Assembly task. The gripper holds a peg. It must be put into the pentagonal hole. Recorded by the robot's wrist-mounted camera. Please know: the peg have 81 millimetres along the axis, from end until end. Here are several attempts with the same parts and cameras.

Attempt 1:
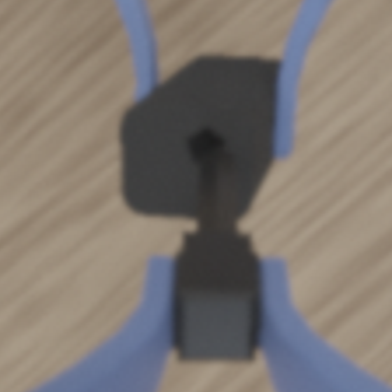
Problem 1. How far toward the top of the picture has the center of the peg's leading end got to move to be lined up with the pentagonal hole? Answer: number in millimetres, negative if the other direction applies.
3.0
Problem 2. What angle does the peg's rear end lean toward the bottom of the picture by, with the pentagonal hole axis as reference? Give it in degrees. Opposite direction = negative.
1
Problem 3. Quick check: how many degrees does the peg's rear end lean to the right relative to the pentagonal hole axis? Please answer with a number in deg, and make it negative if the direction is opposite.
11
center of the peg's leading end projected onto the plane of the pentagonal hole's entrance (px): (218, 161)

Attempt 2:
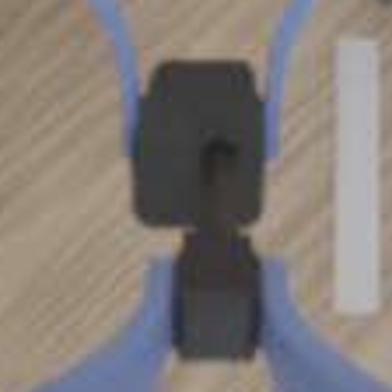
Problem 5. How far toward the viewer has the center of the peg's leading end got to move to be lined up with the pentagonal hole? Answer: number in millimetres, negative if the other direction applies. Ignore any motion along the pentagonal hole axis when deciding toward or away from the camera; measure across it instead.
-0.1
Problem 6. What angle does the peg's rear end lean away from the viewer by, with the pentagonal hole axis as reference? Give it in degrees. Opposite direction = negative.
0
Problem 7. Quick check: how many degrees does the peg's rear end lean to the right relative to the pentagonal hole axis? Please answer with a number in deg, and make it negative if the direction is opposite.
0
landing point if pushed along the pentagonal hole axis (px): (217, 157)

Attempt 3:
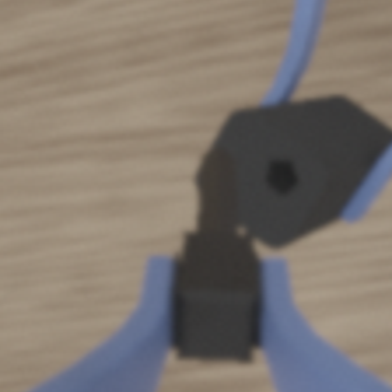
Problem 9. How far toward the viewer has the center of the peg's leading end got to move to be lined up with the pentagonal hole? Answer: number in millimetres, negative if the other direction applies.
3.1
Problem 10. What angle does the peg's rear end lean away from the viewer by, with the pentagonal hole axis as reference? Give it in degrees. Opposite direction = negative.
-23
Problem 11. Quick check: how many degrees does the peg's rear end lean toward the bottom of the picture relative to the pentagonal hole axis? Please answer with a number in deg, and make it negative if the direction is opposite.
17
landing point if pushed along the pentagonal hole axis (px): (261, 151)

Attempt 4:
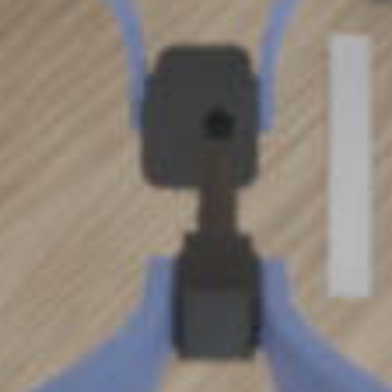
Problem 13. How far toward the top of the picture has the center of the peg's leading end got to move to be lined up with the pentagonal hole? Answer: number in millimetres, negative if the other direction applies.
0.0
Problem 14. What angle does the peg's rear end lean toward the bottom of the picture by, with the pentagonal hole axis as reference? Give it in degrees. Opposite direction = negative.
0
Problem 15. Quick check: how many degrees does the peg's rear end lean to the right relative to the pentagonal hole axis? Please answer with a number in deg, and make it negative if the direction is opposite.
0
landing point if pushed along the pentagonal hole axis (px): (218, 125)

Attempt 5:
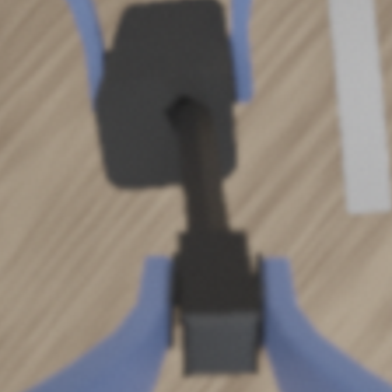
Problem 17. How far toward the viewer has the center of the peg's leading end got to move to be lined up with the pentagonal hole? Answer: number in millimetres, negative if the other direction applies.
-0.7
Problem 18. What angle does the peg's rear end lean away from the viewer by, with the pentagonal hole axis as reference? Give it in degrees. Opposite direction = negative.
2
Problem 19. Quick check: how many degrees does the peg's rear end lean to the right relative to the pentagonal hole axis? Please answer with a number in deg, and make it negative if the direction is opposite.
4
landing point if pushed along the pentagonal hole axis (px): (194, 112)

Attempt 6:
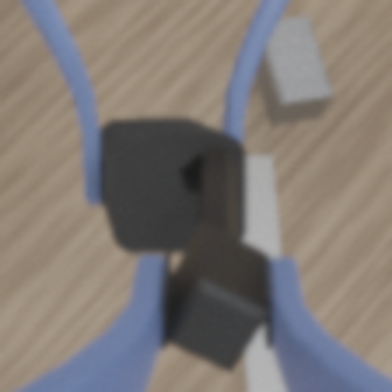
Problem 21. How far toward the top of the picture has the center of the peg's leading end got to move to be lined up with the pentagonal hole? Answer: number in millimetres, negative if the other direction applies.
-3.0
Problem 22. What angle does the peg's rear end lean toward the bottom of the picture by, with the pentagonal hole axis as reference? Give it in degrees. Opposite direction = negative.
11
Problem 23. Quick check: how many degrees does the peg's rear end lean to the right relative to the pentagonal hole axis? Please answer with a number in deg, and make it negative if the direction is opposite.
-9
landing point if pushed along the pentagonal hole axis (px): (216, 161)

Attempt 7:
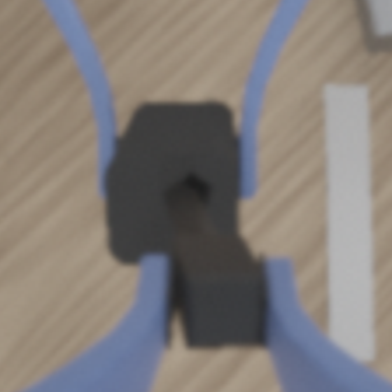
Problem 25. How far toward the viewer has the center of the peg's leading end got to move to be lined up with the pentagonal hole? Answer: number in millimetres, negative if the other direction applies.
0.6
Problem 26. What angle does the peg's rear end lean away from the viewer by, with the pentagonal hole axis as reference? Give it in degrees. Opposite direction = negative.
-5
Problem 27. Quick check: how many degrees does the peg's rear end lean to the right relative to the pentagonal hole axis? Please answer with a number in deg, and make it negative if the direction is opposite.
6
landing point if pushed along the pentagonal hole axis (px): (180, 195)

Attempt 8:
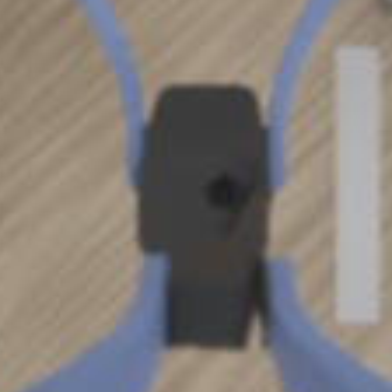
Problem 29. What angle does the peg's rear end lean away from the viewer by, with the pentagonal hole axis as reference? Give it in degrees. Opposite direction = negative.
-8
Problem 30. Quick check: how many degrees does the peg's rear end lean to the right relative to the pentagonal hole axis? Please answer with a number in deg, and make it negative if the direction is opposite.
-7
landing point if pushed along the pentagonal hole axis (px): (258, 192)
